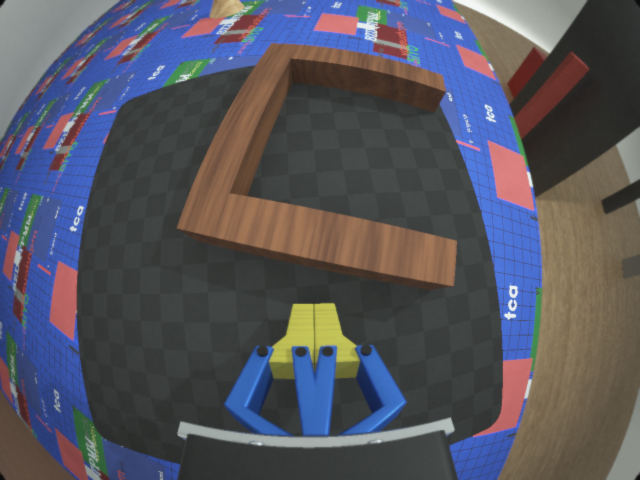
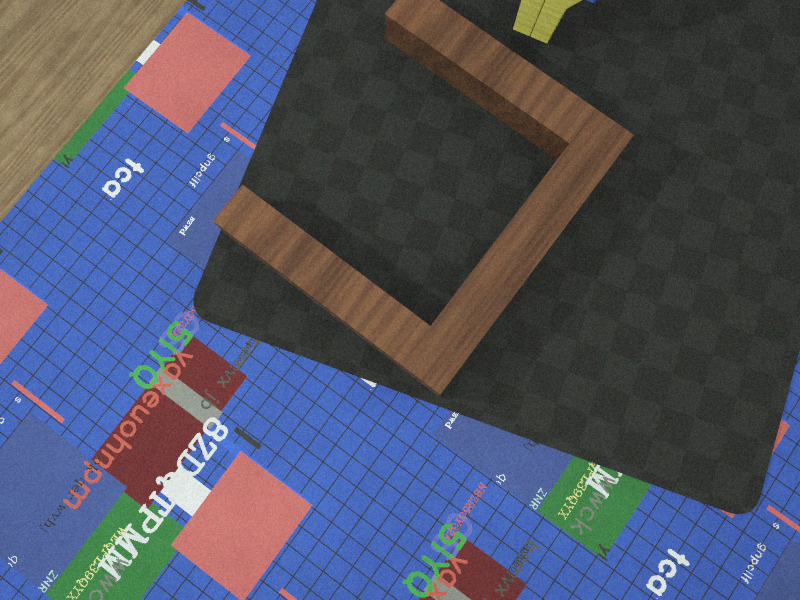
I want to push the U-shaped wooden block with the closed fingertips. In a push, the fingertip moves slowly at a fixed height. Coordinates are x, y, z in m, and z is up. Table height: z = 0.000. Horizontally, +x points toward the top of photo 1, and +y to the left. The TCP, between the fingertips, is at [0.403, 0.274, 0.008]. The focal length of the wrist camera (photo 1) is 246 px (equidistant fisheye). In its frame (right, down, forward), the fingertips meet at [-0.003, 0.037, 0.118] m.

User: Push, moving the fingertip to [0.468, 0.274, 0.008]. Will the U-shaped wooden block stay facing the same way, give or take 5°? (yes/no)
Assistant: yes

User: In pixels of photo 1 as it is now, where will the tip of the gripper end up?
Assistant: [313, 193]

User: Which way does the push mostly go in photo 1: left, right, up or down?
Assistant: up

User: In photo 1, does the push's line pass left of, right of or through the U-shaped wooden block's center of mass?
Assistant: Through it

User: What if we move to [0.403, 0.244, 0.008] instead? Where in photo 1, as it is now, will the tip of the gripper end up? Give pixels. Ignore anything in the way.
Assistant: [373, 312]

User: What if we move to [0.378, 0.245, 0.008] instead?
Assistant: [371, 359]
